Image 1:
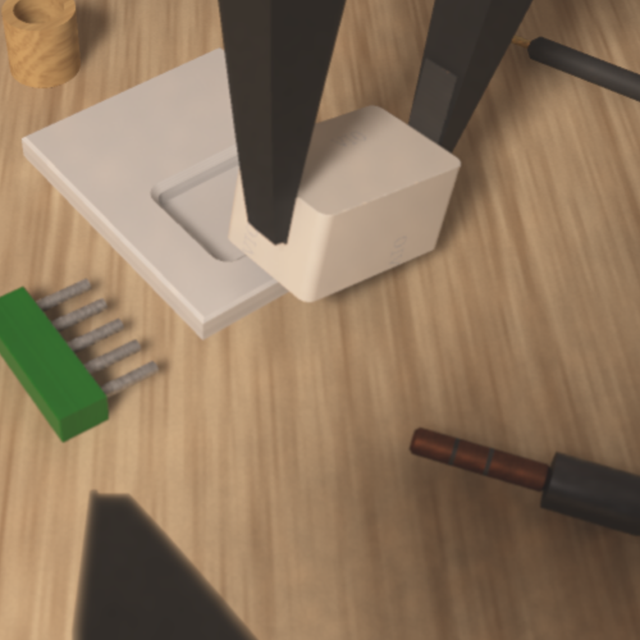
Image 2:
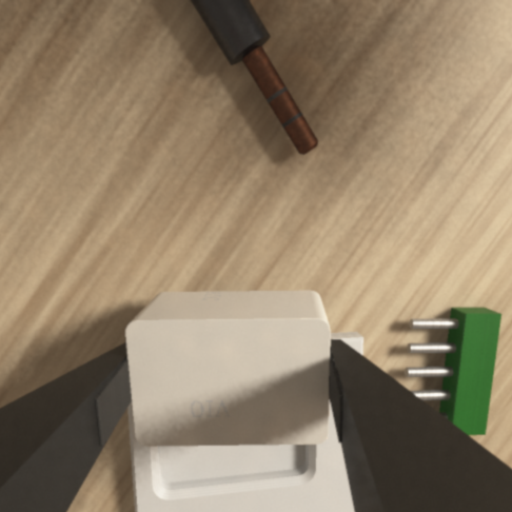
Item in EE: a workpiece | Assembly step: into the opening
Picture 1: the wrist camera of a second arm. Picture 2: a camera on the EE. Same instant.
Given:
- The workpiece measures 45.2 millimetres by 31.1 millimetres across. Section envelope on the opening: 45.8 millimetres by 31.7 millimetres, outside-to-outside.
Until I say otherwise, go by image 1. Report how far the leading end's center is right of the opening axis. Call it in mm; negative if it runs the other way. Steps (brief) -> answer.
Leading end at (332, 241), opening at (257, 188)
Gap along the axis ≈ 5.7 mm
Pushed straight in, it lands at (330, 257)
Its miss has a component of 78.8 px right
Scale that way ≈ 3.87 px/mm
Offset = 78.8 / 3.87 = 20.4 mm
Answer: +20.4

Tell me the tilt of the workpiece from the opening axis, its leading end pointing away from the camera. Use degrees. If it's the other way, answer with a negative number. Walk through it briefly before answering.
Leading end at (332, 241)
20 mm back along its center line: (348, 173)
If it were straight, that would be at (340, 181)
The difference has a component of 9.1 px farther from the camera
At about 2.85 px/mm, that's 9.1 / 2.85 = 3.2 mm
Its rear end leans asin(3.2 / 20) = 9° that way, so its leading end points closer to the camera
Answer: -9

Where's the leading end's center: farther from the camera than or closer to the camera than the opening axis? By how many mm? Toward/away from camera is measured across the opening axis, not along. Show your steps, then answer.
Image 1: leading end at (332, 241), opening at (257, 188)
Image 2: leading end at (239, 345), opening at (235, 438)
Let g be the gap along the axis, d the offset away from image 1's camera, and s the offset to the right in image 1
s ≈ 20.4 mm
In image 1 it looks -12.1 mm out along the axis: 0.74 g + 0.67 d - 0.03 s = -12.1
In image 2 it looks 5.1 mm across the axis (right is positive): -0.77 d - 0.63 s = 5.1
Solving: g = 5.6 mm, d = -23.3 mm
Answer: closer, 23.3 mm

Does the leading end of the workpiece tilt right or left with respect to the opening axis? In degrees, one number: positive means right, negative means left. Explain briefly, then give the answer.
Leading end at (332, 241)
20 mm back along its center line: (348, 173)
If it were straight, that would be at (340, 181)
The difference has a component of 7.4 px right
At about 4.27 px/mm, that's 7.4 / 4.27 = 1.7 mm
Its rear end leans asin(1.7 / 20) = 5° that way, so its leading end points left
Answer: -5

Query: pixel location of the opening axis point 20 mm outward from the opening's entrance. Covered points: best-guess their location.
(260, 129)

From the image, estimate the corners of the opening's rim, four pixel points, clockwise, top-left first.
(153, 191), (286, 124), (362, 186), (225, 259)

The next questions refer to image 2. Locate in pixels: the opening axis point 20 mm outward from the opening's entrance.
(242, 476)

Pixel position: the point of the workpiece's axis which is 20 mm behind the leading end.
(231, 375)

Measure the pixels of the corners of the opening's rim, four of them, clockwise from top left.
(154, 395), (310, 383), (309, 478), (160, 495)

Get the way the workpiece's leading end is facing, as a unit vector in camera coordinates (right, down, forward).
[-0.01, -0.24, 0.97]

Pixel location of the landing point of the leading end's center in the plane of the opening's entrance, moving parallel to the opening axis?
(237, 339)

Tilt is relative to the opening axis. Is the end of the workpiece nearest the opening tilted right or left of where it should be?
right

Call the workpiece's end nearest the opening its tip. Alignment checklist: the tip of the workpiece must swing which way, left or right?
left

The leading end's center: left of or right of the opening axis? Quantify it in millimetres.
right, 6.5 mm

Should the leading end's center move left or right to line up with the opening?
left
